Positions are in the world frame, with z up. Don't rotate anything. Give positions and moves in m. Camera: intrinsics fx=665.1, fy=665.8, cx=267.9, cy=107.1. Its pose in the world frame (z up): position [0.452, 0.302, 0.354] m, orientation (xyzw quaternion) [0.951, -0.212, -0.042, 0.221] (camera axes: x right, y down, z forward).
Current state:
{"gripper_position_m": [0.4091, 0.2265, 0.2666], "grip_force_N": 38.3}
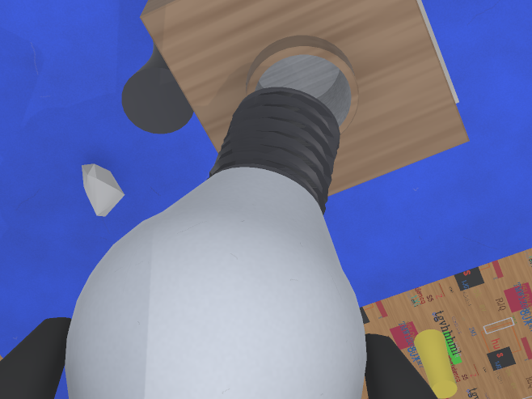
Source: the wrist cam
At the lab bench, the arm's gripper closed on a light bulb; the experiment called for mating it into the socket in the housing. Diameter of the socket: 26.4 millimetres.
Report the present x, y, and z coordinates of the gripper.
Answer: [0.4091, 0.2265, 0.2666]
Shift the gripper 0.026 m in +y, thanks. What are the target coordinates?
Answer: [0.4091, 0.2525, 0.2666]
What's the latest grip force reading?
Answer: 38.3 N
